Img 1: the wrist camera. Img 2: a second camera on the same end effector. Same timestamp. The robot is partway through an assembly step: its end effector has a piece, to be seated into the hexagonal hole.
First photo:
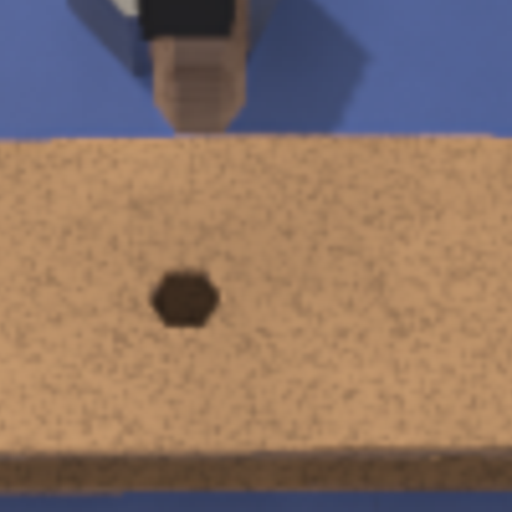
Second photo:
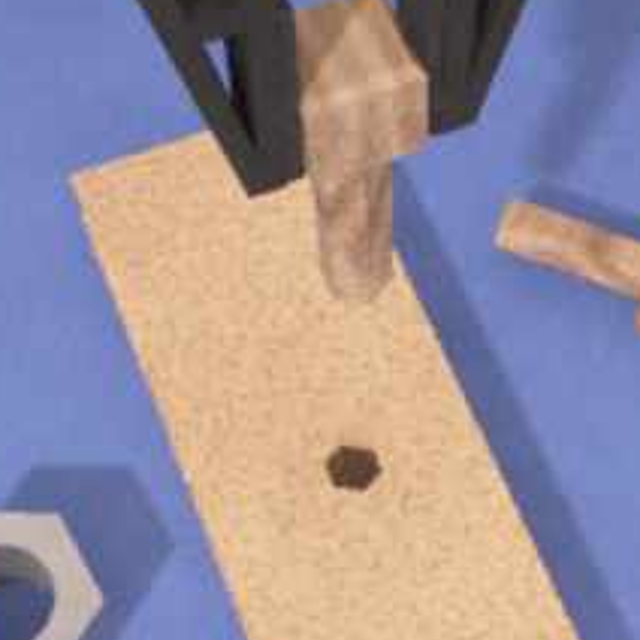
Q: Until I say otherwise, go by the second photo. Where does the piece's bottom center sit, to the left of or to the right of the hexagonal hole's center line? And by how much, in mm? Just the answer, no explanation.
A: right, 0.4 mm

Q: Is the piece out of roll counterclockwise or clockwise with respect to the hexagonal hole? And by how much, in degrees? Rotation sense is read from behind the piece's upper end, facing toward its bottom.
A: 0.0°

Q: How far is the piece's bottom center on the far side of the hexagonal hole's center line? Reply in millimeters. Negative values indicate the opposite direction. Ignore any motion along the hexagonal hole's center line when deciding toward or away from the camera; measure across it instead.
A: 3.2

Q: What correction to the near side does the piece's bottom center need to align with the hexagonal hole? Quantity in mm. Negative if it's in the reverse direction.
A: 3.2
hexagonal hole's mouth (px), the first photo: [185, 297]
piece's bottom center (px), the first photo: [199, 104]
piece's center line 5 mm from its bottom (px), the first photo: [199, 72]
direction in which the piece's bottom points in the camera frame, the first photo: [0.01, 0.36, 0.93]
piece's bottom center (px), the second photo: [357, 277]
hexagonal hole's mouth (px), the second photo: [353, 465]
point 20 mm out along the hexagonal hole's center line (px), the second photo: [353, 393]
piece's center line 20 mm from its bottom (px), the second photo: [350, 159]
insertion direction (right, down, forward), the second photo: [0.01, 0.31, 0.95]
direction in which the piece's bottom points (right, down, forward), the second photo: [0.05, 0.32, 0.94]
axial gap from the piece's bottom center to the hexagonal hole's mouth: 40.7 mm
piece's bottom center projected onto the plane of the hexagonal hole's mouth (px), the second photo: [356, 444]
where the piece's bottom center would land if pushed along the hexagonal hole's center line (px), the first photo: [209, 310]

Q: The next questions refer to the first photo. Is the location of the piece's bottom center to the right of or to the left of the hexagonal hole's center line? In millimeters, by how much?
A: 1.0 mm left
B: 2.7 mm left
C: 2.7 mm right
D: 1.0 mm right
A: C

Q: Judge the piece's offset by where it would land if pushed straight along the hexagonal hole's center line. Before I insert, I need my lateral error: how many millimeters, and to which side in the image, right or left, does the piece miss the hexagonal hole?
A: 2.7 mm, right
